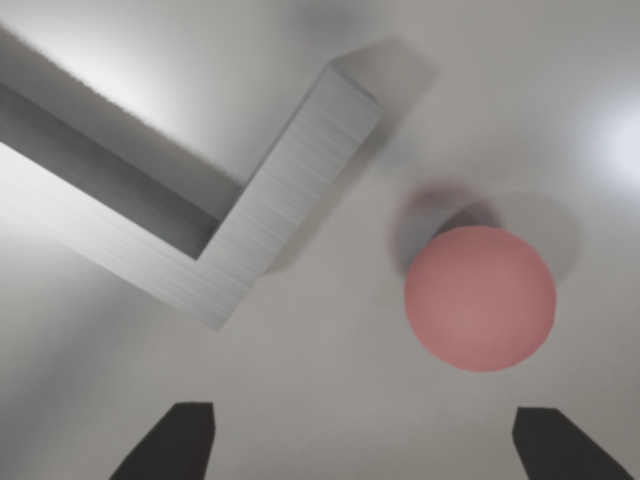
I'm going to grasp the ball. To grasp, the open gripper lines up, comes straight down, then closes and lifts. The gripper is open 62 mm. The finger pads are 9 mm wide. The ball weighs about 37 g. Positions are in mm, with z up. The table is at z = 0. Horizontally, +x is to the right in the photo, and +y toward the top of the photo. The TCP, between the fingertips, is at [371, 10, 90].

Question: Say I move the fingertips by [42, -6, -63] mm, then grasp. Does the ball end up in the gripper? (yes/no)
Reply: yes

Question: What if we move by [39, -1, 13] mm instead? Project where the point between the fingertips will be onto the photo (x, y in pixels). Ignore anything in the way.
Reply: [586, 475]

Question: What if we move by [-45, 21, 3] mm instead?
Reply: [122, 341]

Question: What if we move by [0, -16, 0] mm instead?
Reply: [361, 471]

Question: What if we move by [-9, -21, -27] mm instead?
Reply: [322, 401]

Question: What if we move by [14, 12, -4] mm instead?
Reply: [432, 356]
